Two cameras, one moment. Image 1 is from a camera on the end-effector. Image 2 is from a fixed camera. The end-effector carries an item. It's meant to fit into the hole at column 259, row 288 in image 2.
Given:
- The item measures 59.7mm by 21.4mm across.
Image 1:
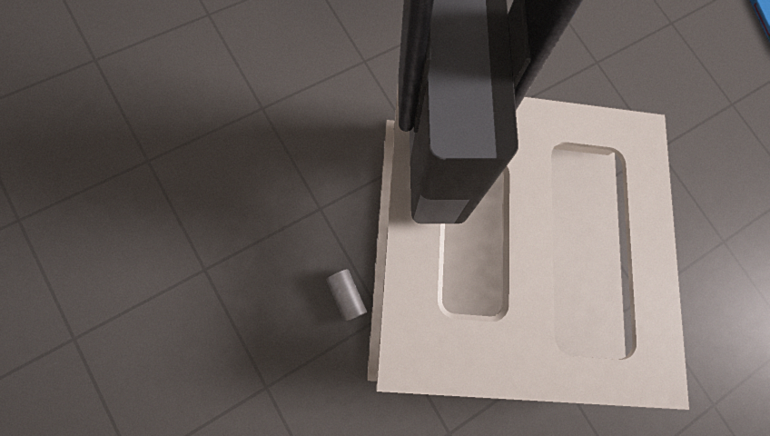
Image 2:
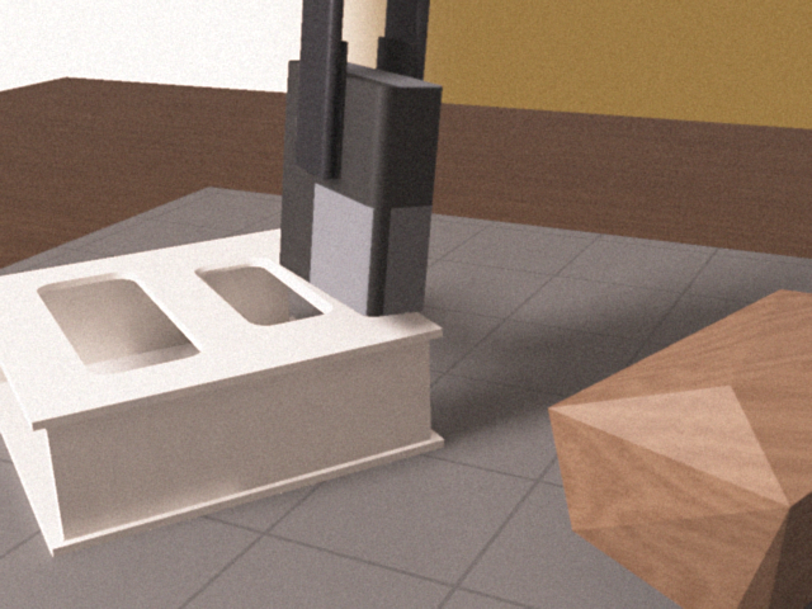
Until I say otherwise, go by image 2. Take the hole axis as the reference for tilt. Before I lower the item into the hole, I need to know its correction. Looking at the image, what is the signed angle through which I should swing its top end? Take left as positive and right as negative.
6°
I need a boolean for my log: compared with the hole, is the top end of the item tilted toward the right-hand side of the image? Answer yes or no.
yes
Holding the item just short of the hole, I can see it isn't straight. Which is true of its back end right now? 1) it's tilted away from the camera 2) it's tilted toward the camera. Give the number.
1
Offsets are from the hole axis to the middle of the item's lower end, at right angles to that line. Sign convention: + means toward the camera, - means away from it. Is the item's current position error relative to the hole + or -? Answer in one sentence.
The error is +.
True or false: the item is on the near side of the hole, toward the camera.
True
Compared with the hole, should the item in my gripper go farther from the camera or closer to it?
It should go farther from the camera.
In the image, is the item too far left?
No
